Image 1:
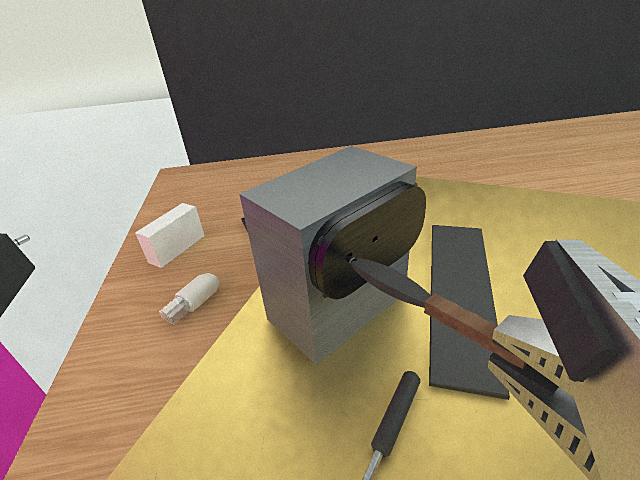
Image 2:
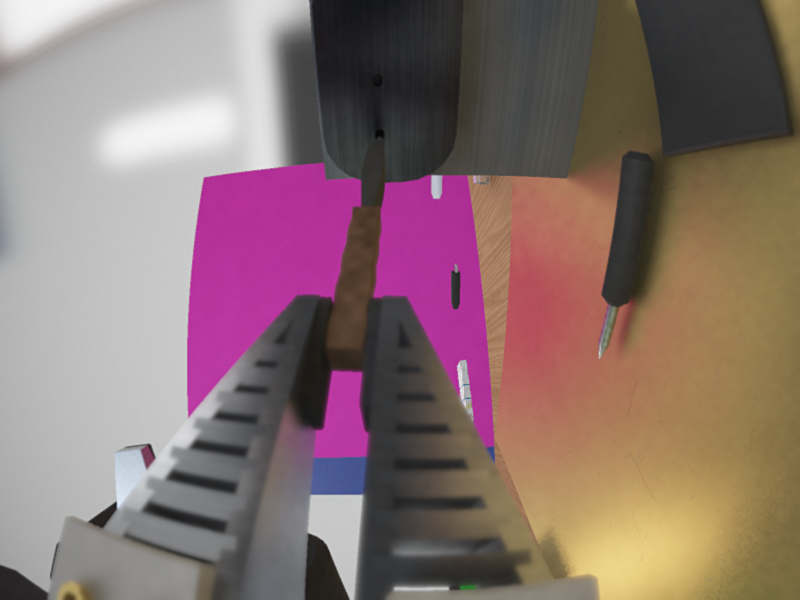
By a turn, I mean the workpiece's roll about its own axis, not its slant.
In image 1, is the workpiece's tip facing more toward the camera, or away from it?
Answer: Away

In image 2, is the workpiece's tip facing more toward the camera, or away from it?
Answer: Away

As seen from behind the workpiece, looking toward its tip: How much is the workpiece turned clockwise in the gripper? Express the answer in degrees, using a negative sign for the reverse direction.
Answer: 0
